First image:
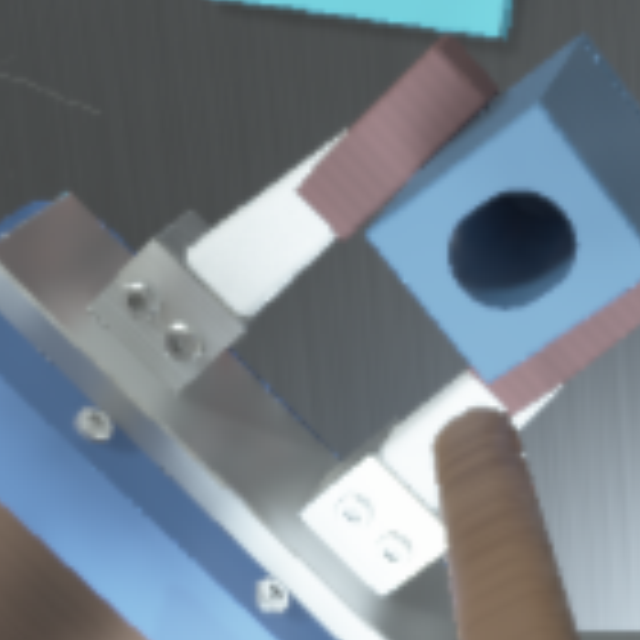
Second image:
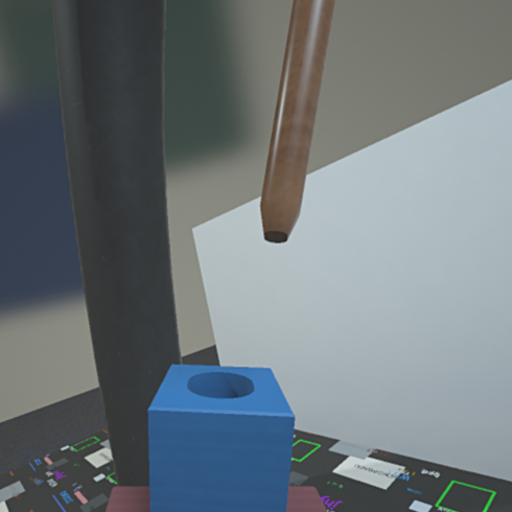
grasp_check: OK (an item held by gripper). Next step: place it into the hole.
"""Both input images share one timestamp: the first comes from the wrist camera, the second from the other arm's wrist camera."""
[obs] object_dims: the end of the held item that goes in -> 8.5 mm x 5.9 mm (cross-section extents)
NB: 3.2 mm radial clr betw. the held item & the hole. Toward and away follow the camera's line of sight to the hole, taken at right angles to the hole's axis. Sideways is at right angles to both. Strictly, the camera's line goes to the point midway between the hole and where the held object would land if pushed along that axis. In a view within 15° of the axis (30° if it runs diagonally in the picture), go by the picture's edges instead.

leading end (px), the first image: (470, 425)
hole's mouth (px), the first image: (511, 250)
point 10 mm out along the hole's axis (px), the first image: (495, 281)
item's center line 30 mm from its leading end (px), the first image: (503, 571)
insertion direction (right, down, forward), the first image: [0.17, -0.41, 0.90]
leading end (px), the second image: (275, 237)
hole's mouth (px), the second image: (220, 383)
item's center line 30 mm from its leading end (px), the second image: (308, 36)
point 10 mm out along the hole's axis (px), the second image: (222, 330)
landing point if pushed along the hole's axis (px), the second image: (264, 396)
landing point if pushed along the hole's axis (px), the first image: (513, 330)
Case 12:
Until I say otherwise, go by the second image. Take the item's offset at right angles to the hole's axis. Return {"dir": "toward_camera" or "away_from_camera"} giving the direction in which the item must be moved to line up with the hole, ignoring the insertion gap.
{"dir": "away_from_camera"}
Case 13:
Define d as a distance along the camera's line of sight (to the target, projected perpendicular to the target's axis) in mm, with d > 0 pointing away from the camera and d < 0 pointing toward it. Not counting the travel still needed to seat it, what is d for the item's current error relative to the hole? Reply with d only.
-5.1
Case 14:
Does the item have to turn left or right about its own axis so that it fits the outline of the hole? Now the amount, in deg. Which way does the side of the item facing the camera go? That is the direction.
right, 11°
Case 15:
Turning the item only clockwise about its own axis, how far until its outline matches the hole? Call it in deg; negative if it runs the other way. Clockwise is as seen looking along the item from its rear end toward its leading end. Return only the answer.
-11
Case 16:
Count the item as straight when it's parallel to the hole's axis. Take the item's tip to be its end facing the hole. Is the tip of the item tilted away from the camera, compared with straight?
No
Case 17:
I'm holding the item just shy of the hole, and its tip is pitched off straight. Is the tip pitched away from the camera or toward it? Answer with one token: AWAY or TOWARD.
TOWARD
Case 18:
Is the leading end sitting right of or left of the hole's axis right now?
right
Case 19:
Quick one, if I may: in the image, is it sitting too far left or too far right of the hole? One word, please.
right
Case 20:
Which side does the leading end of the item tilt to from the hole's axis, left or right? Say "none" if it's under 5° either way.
left
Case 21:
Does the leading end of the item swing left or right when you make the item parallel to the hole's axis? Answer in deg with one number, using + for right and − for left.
6
